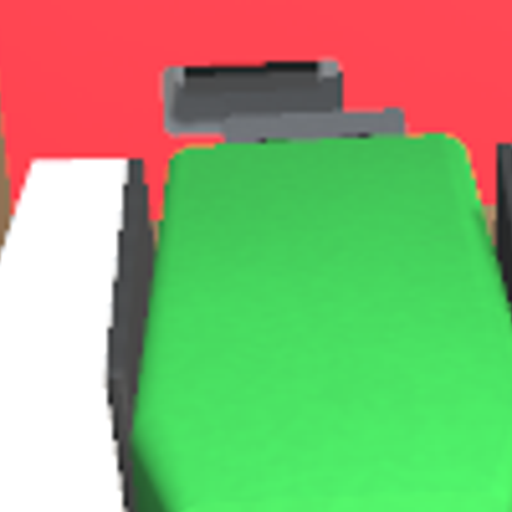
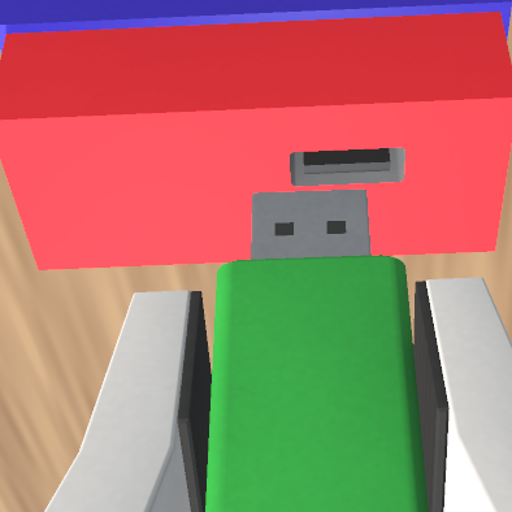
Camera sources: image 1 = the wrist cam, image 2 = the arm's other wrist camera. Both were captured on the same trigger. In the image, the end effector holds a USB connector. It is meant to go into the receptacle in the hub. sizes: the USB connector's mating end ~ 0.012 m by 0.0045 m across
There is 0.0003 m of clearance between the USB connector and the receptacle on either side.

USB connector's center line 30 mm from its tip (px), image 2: (315, 441)

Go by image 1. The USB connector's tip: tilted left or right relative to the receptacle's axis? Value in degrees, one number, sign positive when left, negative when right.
1
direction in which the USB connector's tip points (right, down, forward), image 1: [-0.02, -0.42, 0.91]
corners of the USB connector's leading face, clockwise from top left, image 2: (252, 191), (366, 187), (366, 217), (255, 221)
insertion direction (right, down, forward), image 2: [-0.02, -0.80, 0.60]

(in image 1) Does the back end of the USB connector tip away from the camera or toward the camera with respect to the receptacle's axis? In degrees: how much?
away, 1°

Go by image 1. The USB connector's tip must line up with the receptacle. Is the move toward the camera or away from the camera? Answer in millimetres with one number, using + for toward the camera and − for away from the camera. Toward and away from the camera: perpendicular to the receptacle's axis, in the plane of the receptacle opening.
0.9

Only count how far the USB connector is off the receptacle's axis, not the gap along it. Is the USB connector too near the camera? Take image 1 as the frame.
No
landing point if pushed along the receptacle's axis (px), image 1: (313, 110)
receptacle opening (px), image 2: (347, 167)
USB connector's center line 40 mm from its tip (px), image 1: (334, 446)
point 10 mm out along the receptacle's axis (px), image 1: (249, 147)
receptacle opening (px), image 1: (252, 98)
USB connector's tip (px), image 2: (310, 204)
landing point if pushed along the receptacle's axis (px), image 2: (308, 161)

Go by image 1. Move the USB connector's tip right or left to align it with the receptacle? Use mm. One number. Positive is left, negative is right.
4.3

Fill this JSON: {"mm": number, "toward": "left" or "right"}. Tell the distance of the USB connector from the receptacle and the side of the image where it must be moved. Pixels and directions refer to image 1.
{"mm": 4.3, "toward": "left"}
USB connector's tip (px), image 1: (315, 142)
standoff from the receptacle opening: 6.6 mm

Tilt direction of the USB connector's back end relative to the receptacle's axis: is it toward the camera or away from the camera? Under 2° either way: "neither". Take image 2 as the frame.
neither

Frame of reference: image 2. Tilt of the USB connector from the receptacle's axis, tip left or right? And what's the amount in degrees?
right, 1°
